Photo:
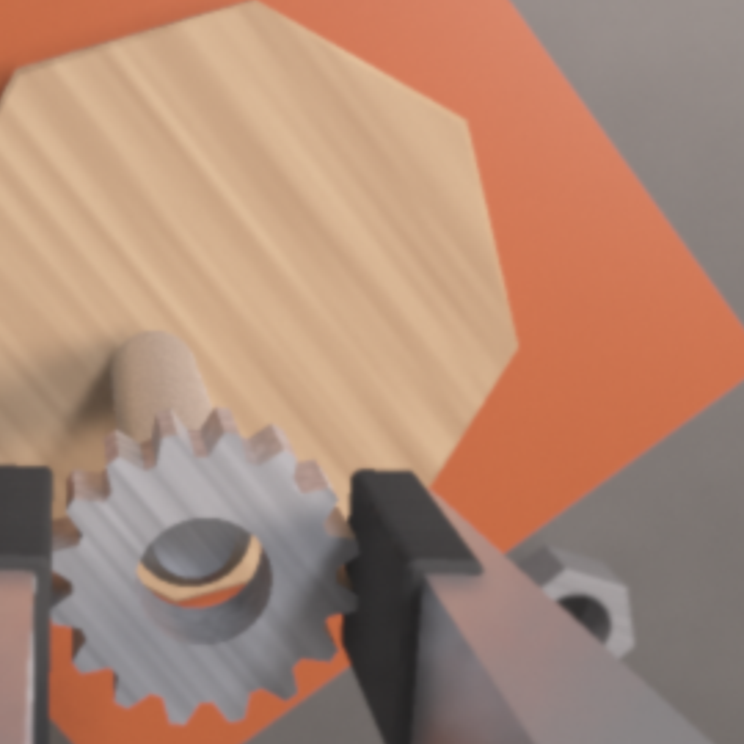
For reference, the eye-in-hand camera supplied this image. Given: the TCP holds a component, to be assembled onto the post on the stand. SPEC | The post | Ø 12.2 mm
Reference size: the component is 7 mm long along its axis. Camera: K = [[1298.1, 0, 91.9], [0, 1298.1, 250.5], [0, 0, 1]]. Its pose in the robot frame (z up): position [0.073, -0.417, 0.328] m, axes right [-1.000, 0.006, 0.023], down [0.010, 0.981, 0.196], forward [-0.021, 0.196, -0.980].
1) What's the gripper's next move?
It's lined up and straight, so push it straight on.

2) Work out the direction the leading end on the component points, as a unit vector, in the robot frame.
[0.00, 0.00, -1.00]

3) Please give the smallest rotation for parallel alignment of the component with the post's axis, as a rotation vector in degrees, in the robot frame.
[0, 0, 0]

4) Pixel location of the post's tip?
(193, 539)

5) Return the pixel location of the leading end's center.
(195, 547)

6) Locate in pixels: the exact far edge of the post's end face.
(202, 576)

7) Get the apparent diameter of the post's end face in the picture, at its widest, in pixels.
83 px

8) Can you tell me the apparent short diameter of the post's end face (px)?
77 px

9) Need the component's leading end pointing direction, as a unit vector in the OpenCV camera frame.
[-0.02, -0.20, 0.98]

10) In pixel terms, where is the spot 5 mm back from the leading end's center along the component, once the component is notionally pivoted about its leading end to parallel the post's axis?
(201, 570)

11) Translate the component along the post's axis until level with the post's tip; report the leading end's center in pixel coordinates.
(193, 539)
